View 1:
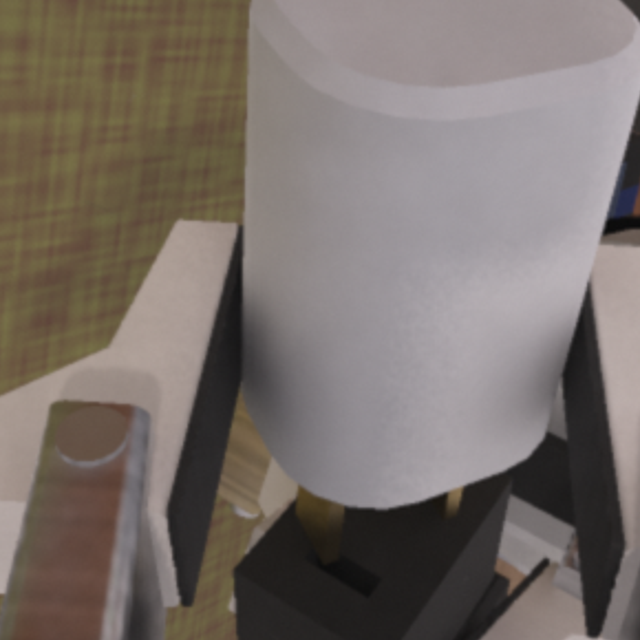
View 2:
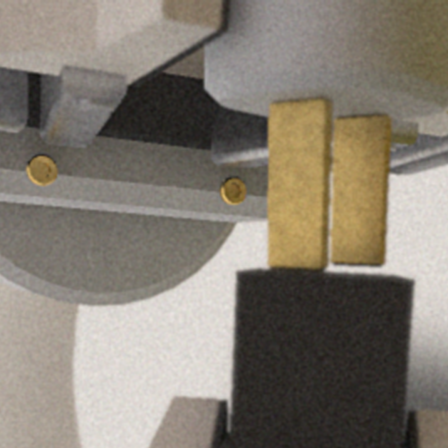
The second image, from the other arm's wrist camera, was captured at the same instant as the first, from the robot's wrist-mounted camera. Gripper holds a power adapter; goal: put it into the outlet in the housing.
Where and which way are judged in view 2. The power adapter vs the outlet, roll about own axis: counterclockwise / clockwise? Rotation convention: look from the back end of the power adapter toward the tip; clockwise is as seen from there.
Clockwise
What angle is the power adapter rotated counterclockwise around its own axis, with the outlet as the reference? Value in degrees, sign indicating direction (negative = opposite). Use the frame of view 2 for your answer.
-30
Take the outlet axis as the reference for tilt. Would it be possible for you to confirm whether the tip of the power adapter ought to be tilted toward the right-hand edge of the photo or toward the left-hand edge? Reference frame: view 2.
It ought to be tilted toward the left-hand edge.
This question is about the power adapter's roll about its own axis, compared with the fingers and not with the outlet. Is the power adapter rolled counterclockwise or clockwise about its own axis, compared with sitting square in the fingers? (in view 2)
Counterclockwise
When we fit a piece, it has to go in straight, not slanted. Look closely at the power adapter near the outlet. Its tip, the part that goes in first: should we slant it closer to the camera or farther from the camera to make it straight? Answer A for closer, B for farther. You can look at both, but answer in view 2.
A
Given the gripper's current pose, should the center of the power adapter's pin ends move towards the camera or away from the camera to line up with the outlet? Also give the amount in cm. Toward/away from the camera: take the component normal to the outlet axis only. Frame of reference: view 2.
0.00 cm
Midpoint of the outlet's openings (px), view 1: [379, 521]
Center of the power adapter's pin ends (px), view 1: [376, 516]
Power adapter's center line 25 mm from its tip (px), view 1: [404, 327]
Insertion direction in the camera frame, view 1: [-0.03, 0.78, 0.62]
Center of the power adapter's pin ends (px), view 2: [329, 268]
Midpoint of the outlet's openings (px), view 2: [325, 272]
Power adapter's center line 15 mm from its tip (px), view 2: [333, 120]
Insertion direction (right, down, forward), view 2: [-0.05, 0.98, 0.17]
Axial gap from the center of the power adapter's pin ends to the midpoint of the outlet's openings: 0.05 cm
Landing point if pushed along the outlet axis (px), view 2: [328, 272]
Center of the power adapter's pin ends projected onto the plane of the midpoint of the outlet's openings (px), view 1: [375, 519]
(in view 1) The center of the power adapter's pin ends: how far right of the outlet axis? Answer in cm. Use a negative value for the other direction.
-0.03
